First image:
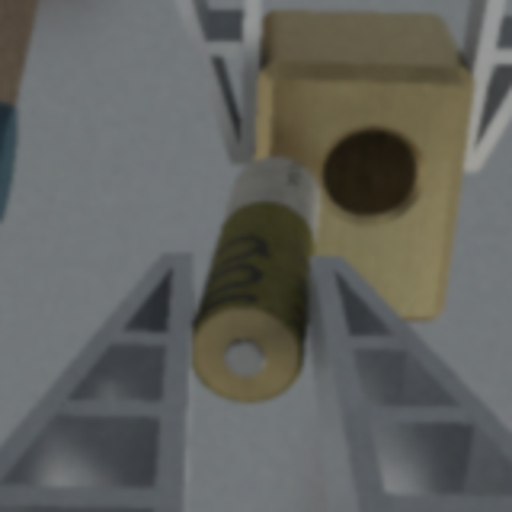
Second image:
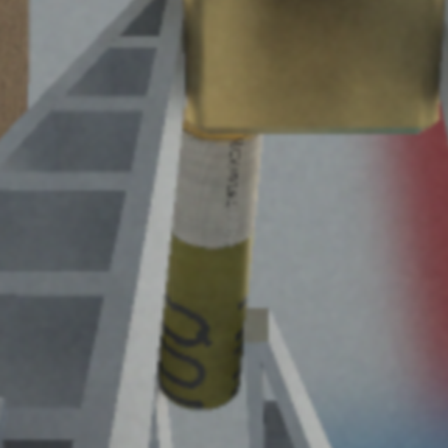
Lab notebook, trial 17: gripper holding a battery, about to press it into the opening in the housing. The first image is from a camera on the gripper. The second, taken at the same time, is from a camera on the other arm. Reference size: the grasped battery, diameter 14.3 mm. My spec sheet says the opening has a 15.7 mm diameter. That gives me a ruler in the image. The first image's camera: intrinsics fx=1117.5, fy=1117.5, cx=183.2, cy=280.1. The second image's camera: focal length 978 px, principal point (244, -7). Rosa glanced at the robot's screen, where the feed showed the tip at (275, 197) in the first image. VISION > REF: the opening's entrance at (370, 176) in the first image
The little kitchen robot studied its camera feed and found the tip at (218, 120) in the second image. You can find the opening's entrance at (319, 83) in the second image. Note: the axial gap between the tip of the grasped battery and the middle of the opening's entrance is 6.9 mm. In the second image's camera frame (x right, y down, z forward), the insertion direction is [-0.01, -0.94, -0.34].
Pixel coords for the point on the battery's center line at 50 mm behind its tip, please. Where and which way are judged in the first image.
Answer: (245, 355)
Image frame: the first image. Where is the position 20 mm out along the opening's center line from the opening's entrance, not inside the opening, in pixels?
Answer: (381, 230)
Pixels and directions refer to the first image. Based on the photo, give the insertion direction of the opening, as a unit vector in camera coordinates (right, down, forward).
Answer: [0.06, -0.48, 0.87]
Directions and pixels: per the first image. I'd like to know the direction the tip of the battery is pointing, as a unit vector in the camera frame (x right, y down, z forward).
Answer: [0.15, -0.45, 0.88]
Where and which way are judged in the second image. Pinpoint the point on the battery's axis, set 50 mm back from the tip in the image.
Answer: (199, 382)
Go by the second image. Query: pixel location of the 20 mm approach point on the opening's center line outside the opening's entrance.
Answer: (316, 197)
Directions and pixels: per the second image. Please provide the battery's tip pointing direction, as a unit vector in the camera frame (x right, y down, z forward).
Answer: [0.07, -0.95, -0.31]
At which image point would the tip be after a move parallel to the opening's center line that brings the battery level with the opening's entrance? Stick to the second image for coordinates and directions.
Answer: (217, 80)
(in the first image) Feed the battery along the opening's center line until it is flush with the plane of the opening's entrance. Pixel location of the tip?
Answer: (275, 180)
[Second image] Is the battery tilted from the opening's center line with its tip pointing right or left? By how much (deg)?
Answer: Right, 5°
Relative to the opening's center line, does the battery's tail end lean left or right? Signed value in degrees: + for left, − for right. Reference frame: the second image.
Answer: 5
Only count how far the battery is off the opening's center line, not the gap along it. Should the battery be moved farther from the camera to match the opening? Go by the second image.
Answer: No
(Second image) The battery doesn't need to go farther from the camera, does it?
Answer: No, it doesn't.
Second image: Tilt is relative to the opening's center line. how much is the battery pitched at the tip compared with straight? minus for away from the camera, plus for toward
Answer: -2°
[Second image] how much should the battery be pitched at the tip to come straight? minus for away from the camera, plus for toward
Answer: +2°
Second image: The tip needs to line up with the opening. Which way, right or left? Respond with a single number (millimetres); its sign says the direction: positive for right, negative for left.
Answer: 16
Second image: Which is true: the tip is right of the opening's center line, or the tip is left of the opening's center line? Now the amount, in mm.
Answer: Left, 16 mm
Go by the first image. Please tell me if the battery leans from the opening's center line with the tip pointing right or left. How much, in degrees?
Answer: Right, 4°
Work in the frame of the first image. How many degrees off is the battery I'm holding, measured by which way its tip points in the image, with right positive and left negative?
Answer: 4°
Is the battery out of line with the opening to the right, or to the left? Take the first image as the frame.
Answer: left
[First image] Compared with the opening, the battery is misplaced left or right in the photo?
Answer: Left
